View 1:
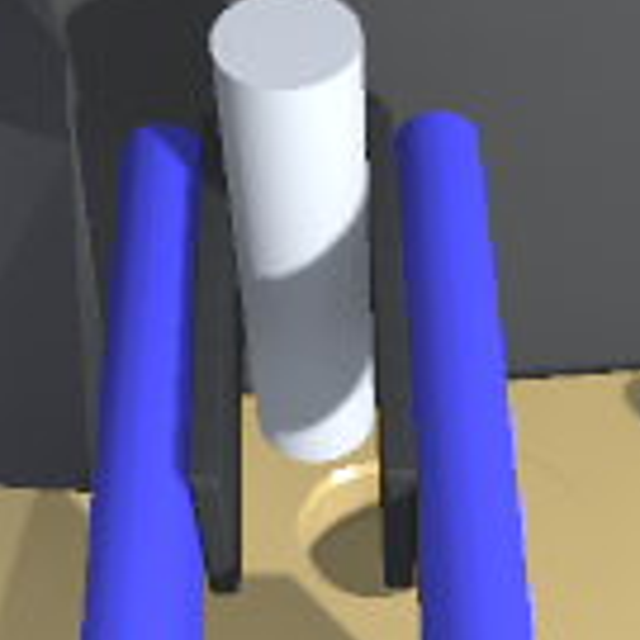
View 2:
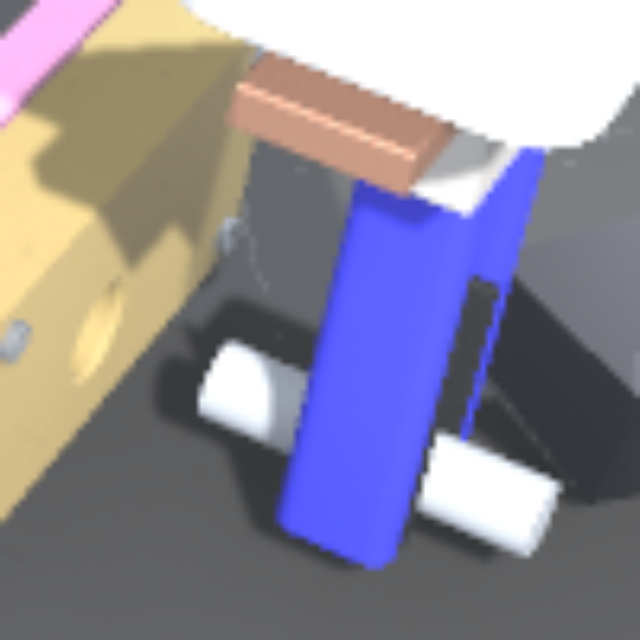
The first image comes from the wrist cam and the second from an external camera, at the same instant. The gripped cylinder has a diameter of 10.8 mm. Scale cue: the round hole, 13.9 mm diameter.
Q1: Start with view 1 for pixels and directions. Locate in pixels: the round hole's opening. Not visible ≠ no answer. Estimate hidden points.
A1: (375, 528)
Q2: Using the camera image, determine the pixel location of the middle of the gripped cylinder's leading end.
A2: (315, 413)
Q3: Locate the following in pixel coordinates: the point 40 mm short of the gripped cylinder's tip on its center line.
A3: (291, 106)
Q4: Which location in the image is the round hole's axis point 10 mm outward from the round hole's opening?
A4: (373, 475)
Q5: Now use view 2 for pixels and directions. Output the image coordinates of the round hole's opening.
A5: (97, 332)
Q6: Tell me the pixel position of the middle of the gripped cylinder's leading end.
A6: (216, 378)
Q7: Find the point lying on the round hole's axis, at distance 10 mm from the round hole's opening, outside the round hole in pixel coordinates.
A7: (164, 361)
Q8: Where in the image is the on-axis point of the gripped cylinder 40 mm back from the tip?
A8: (492, 498)
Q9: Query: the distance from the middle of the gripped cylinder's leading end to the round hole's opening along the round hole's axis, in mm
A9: 15.9 mm
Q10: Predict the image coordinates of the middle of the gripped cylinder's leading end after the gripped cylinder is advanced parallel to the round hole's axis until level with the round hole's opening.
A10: (111, 332)
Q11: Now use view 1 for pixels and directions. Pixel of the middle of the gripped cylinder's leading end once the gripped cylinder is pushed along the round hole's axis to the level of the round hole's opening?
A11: (322, 501)
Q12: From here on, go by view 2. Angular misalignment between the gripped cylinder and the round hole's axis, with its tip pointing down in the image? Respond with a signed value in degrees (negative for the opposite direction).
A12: 0
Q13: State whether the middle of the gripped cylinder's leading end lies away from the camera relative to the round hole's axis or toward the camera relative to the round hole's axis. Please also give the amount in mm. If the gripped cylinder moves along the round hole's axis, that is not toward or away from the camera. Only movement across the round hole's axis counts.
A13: Away, 6.1 mm
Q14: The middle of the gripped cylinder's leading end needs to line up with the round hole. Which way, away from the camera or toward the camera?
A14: Toward
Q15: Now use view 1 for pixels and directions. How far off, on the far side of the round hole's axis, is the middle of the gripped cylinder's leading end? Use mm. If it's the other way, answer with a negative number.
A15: 3.5
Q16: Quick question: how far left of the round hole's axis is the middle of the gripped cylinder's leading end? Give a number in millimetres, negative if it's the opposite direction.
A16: 5.1
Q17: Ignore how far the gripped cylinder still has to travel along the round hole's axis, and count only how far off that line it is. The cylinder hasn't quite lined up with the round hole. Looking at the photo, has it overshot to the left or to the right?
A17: It has overshot to the left.
